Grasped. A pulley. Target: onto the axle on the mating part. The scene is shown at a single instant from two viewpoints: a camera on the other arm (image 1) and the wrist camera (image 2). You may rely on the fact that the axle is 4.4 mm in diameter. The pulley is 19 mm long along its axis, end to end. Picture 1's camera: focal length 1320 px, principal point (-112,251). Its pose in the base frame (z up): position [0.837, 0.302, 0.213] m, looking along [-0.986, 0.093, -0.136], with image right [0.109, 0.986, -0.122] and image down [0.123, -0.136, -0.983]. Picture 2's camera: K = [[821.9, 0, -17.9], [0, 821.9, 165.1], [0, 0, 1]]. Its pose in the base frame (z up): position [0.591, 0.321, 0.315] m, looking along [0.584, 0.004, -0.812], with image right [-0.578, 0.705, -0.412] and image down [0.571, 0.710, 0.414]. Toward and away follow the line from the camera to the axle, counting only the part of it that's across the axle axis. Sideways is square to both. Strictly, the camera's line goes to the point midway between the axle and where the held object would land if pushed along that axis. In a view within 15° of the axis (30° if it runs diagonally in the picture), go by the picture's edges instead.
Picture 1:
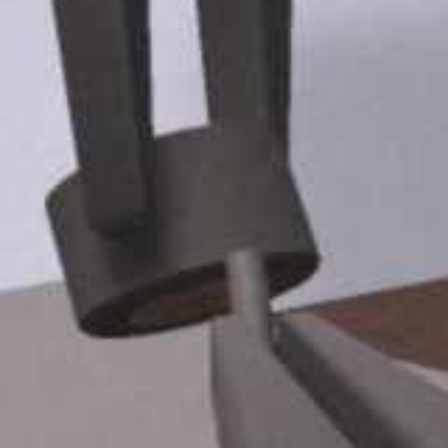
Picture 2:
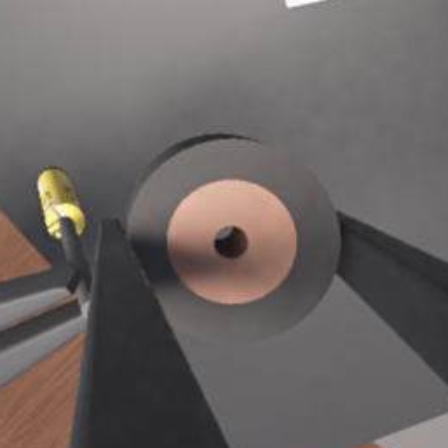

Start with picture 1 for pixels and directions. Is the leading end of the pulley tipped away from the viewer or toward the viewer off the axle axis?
Away
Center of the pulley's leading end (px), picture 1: (199,301)
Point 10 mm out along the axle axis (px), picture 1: (233,177)
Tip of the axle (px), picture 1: (244,256)
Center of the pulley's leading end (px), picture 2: (217,224)
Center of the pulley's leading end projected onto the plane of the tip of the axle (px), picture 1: (202,326)
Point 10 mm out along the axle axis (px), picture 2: (98,330)
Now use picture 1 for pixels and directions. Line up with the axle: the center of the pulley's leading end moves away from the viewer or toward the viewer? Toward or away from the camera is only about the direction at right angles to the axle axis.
Toward
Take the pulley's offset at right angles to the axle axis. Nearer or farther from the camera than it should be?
farther
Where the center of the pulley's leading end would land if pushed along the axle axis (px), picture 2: (212,219)
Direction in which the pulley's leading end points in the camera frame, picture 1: [0.22, 0.93, -0.29]
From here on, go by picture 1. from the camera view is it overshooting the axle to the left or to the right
to the left
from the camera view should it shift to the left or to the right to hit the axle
to the right
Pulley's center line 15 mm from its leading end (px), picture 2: (227,238)
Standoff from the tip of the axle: 3.5 mm
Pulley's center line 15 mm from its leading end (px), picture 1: (169,202)
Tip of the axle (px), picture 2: (92,310)
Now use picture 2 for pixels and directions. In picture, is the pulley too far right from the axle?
Yes
